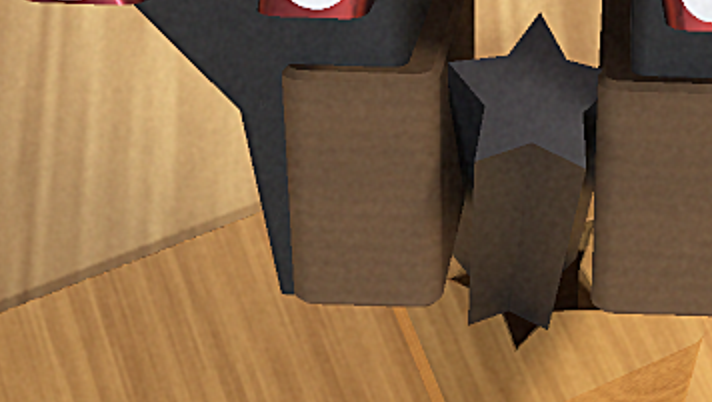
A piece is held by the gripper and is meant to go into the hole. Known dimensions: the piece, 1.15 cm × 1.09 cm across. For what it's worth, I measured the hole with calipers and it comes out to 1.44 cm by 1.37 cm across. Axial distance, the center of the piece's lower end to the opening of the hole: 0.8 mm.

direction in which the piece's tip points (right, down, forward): [-0.11, 0.40, 0.91]
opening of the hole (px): (534, 269)
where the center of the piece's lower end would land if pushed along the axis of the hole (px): (511, 278)
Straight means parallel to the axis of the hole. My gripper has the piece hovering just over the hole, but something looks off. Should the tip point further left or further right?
Further right.
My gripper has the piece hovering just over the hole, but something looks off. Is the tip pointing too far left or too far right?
Too far left.
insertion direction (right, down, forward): [-0.05, 0.48, 0.87]
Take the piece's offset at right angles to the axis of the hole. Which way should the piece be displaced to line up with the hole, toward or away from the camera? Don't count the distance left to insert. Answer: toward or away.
away
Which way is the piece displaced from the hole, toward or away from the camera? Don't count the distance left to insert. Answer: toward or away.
toward
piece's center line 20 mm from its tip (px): (520, 202)
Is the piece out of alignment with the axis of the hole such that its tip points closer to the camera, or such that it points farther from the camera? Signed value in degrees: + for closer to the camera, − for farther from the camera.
-5
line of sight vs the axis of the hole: 22 degrees
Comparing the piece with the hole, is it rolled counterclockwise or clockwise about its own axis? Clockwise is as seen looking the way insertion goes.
clockwise
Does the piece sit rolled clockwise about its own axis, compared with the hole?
yes
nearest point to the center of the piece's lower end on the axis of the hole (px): (534, 266)
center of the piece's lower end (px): (511, 274)
